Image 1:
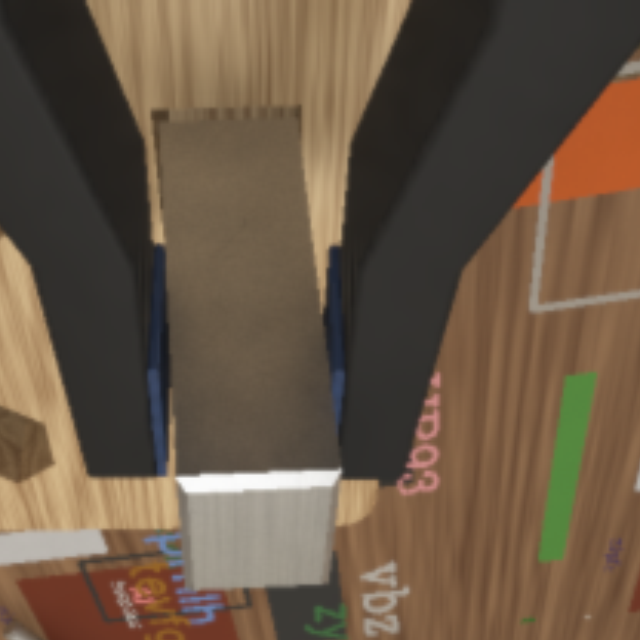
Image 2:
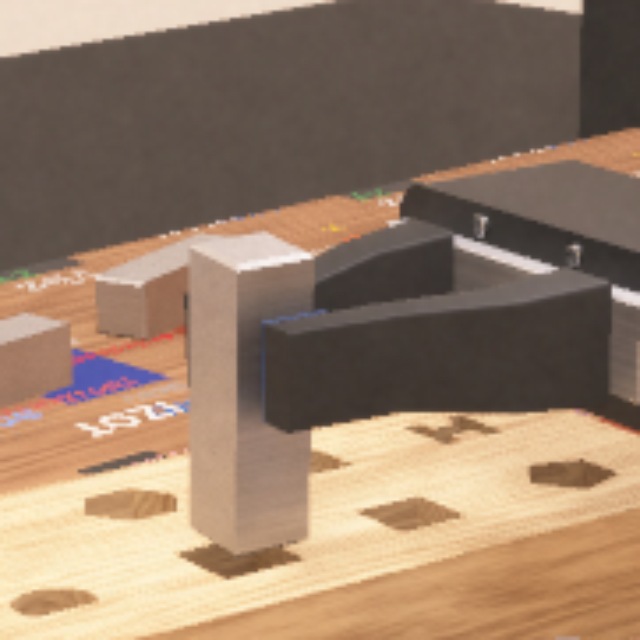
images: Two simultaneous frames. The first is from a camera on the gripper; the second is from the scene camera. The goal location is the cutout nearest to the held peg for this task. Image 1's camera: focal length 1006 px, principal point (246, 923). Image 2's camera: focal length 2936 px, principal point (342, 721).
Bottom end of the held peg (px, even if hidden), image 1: (228, 186)
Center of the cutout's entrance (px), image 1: (229, 186)
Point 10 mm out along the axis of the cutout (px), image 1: (228, 233)
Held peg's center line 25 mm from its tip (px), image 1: (239, 311)
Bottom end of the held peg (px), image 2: (248, 537)
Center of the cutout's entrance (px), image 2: (239, 556)
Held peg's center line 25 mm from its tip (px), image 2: (250, 426)
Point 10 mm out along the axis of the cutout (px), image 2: (238, 512)
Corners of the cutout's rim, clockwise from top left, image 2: (173, 553), (252, 534), (306, 559), (226, 579)
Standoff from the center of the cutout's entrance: 4 mm
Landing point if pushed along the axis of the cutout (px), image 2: (249, 554)
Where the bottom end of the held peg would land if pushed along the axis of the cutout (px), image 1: (228, 168)
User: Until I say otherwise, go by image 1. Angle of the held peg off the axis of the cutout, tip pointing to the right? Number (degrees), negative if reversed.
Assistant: -4
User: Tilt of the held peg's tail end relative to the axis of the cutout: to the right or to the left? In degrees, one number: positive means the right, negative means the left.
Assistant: 4
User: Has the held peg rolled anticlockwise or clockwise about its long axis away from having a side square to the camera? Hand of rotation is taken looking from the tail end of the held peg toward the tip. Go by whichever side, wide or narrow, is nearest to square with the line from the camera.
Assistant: Clockwise
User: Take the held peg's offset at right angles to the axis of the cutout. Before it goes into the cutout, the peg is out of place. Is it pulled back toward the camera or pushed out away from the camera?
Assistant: Pulled back
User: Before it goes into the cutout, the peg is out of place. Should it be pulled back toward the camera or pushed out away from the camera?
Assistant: Pushed out
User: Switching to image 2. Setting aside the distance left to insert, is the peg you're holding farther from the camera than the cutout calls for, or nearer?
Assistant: Farther
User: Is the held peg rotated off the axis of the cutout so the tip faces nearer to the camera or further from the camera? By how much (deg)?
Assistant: Further, 3°
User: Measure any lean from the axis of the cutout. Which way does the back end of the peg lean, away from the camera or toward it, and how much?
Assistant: Toward the camera, 3 degrees.
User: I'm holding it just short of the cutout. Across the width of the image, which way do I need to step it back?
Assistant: To the left.
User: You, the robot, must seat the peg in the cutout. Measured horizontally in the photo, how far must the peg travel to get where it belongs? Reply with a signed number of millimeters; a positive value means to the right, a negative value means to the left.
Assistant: -2 mm
